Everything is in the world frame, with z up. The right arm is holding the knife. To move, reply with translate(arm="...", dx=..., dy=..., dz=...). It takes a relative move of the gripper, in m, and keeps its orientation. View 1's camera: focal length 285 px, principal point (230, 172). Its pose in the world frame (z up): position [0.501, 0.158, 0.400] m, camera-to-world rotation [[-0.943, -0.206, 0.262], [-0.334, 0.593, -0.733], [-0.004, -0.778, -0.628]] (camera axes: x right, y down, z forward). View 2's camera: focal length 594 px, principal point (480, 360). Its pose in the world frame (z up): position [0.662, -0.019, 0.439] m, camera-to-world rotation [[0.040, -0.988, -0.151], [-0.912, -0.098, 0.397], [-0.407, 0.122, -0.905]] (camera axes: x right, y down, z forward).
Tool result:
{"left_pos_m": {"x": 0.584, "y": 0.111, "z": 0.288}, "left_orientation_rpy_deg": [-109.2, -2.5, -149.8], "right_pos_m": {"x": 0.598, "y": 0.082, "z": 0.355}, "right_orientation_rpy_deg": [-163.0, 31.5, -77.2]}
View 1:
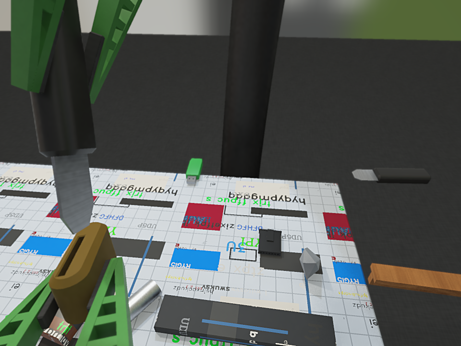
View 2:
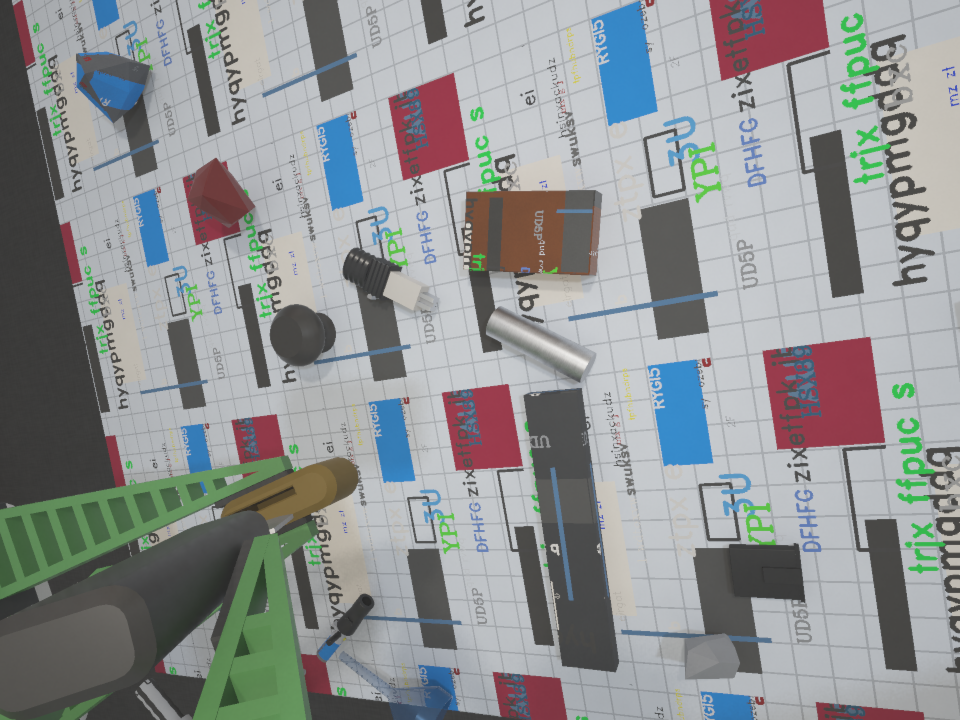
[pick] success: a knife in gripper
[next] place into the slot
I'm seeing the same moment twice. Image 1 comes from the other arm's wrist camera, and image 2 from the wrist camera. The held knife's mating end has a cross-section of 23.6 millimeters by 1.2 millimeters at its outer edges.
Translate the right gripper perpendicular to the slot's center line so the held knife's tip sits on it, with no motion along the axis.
translate(arm="right", dx=0.003, dy=0.005, dz=0.001)

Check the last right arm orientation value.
[-163.0, 31.5, -77.2]
